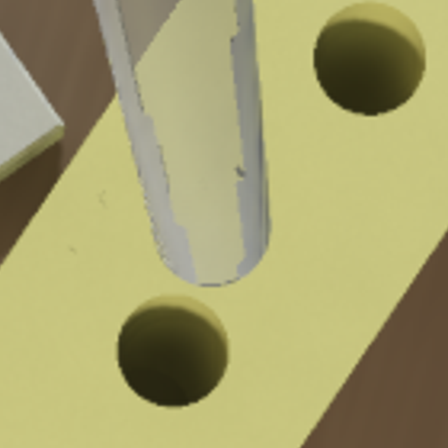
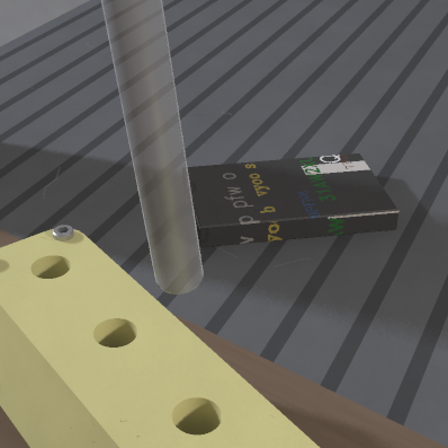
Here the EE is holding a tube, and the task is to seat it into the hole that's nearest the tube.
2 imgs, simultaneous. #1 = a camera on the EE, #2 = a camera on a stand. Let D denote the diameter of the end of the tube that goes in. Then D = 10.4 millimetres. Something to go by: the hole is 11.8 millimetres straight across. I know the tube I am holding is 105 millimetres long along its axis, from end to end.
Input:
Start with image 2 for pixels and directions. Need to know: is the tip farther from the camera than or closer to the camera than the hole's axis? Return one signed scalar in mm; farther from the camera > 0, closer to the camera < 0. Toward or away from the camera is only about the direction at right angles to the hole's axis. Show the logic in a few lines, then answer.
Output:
Tip at (179, 278), hole at (196, 415)
Gap along the axis ≈ 38.1 mm
Pushed straight in, it lands at (182, 410)
Its miss has a component of 5.8 px farther from the camera
Scale that way ≈ 3.15 px/mm
Offset = 5.8 / 3.15 = 1.8 mm
Answer: 1.8
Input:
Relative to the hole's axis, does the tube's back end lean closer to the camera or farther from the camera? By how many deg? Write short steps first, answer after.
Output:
If it were straight, the tube would be seen about 53° from end-on
It's seen about 47° from end-on
Its back end leans 53 - 47 = 6° closer to the camera, so its tip points farther from the camera
Answer: Closer, 6 degrees
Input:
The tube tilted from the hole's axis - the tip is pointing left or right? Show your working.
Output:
Tip at (179, 278)
50 mm back along its center line: (145, 78)
If it were straight, that would be at (176, 63)
The difference has a component of 30.7 px left
At about 5.38 px/mm, that's 30.7 / 5.38 = 5.7 mm
Its back end leans asin(5.7 / 50) = 7° that way, so its tip points right
Answer: Right
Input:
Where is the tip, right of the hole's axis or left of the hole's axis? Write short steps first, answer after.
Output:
Tip at (179, 278), hole at (196, 415)
Gap along the axis ≈ 38.1 mm
Pushed straight in, it lands at (182, 410)
Its miss has a component of 14.8 px left
Scale that way ≈ 4.24 px/mm
Offset = 14.8 / 4.24 = 3.5 mm
Answer: Left
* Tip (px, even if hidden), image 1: (212, 231)
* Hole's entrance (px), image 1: (173, 350)
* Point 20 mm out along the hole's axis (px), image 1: (189, 314)
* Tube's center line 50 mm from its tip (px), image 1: (177, 20)
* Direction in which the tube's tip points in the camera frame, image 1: [0.15, 0.07, 0.99]
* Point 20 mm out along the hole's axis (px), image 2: (196, 349)
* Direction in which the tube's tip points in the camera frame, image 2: [0.13, 0.82, 0.56]
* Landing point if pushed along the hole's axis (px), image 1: (178, 313)
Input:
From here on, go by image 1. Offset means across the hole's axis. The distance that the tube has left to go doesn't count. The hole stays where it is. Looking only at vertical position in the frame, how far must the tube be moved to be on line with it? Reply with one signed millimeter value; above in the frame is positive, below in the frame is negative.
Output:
-3.9 mm
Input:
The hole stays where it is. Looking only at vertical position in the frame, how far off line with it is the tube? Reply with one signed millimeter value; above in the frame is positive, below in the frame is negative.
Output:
+3.9 mm
